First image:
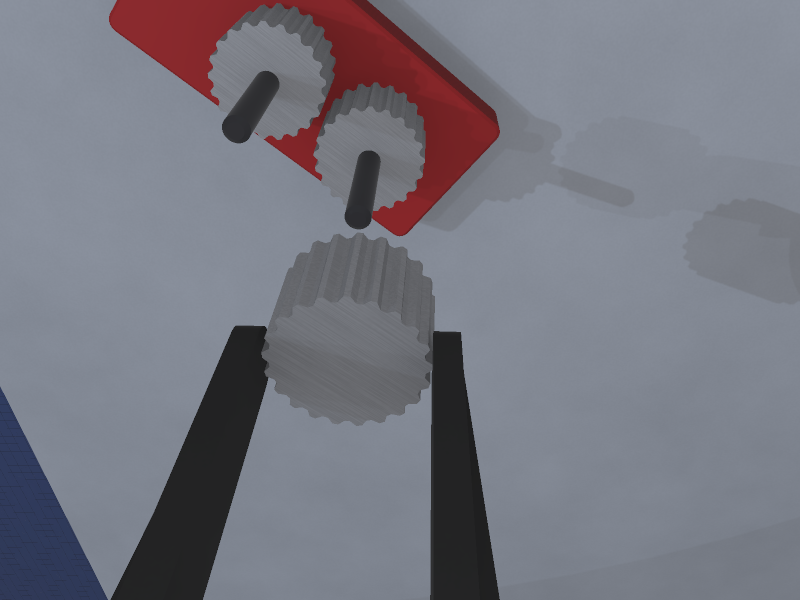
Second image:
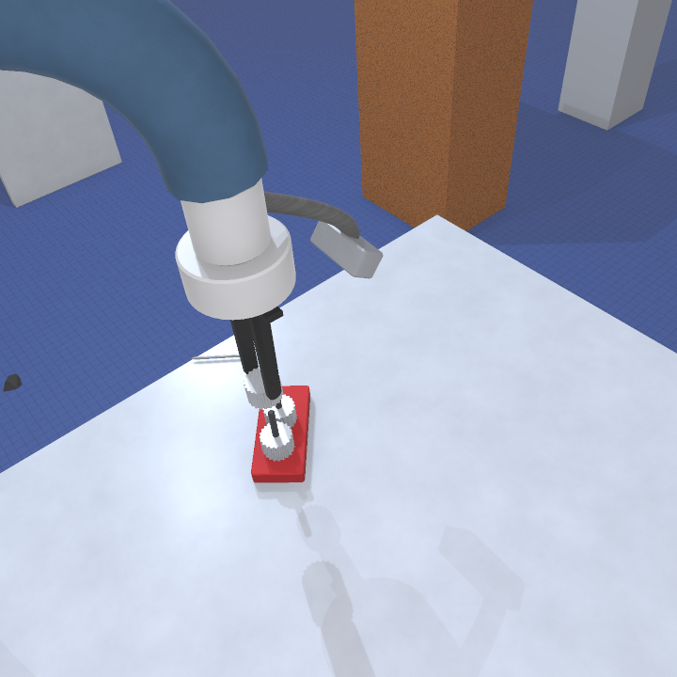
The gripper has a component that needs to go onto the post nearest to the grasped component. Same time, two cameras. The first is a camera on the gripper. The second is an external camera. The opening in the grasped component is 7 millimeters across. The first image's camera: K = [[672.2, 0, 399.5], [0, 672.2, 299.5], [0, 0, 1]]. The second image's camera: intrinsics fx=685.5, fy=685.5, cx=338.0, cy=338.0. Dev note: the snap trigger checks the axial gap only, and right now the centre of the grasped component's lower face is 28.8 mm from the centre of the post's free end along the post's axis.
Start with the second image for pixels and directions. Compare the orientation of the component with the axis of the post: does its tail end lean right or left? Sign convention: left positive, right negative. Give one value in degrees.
2
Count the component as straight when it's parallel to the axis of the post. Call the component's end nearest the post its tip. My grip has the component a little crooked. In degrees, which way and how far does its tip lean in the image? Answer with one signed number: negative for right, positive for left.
-2°
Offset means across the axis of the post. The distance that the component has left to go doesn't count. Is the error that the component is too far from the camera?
No
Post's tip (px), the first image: (357, 219)
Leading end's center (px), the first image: (359, 297)
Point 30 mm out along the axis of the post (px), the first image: (343, 288)
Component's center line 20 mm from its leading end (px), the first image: (347, 360)
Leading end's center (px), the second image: (265, 395)
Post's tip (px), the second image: (270, 411)
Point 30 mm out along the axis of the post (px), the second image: (266, 391)
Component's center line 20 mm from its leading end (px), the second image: (261, 381)
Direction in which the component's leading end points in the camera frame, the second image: [0.09, 0.69, 0.71]
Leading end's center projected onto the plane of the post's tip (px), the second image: (269, 415)
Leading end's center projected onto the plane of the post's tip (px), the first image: (370, 231)
